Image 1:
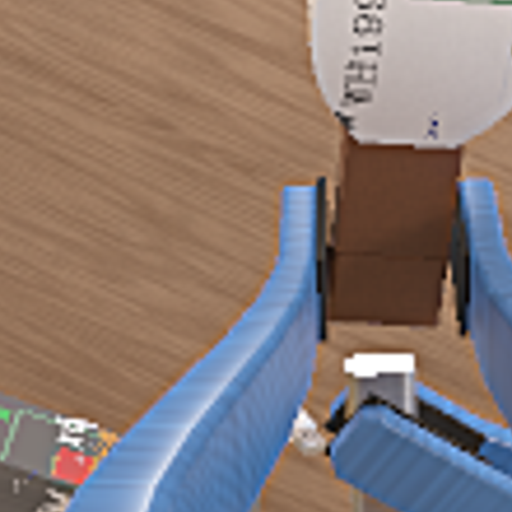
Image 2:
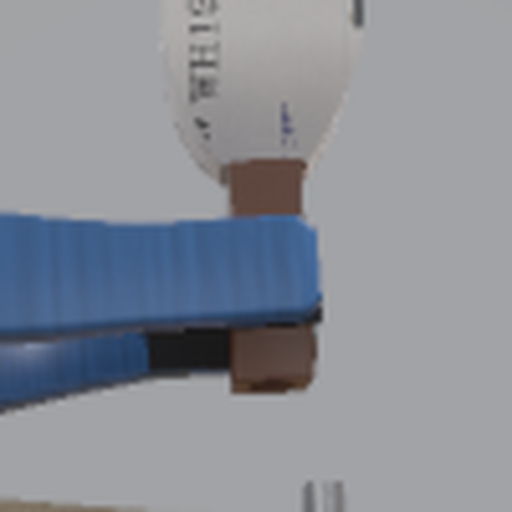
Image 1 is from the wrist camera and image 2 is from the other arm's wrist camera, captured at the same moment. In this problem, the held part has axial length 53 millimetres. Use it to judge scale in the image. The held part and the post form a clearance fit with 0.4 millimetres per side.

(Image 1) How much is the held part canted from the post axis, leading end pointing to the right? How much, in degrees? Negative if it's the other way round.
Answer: -7.4

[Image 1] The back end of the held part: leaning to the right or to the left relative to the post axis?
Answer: right

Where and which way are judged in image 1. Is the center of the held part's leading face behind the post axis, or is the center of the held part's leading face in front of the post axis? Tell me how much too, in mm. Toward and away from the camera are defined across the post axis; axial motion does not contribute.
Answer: in front, 4.9 mm

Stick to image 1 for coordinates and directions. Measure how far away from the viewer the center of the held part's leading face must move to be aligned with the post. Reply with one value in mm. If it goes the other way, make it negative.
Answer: 4.9

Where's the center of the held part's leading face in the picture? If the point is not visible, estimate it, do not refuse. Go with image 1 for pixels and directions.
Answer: (380, 307)

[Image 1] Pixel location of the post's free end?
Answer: (380, 363)

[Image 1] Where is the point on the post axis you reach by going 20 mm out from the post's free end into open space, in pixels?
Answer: (376, 222)

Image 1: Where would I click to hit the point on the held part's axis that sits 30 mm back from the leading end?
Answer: (410, 72)

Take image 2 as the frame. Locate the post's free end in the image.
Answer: (322, 487)

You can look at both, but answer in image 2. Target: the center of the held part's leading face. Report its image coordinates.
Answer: (271, 387)

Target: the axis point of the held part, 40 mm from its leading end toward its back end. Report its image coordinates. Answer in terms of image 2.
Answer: (257, 30)

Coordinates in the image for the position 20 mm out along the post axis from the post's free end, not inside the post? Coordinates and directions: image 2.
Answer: (313, 305)

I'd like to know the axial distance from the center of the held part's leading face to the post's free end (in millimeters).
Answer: 11.1 mm

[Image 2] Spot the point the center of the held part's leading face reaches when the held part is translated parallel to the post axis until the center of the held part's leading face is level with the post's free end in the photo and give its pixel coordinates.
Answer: (275, 489)

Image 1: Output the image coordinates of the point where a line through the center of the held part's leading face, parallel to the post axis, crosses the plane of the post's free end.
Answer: (382, 385)
